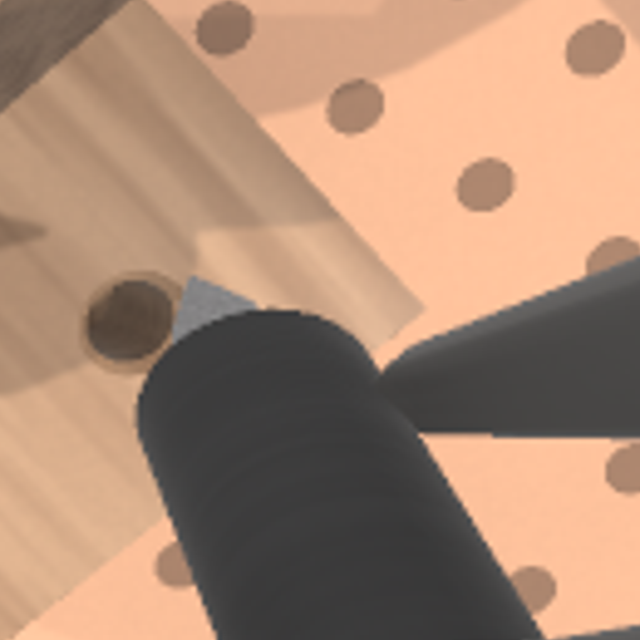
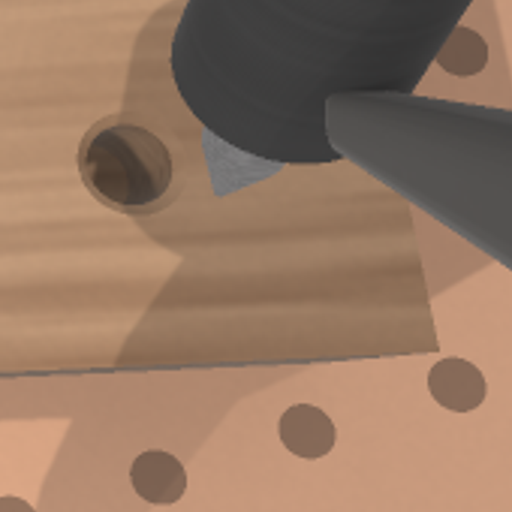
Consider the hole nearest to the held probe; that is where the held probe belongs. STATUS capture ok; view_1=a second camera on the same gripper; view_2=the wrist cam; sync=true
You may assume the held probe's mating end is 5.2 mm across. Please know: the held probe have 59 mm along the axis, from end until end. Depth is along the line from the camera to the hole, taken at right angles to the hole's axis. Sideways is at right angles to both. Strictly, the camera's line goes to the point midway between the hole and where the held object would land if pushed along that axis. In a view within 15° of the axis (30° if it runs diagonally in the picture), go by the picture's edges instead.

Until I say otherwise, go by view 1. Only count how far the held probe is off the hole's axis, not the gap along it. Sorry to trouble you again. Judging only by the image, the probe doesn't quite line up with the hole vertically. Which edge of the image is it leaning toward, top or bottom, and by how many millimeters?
Top, 4.1 mm
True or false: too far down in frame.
False
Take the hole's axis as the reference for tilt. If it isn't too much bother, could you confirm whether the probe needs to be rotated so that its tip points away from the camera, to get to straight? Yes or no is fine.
No
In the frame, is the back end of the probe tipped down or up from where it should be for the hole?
down
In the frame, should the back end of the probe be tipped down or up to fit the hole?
up
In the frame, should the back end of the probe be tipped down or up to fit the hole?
up
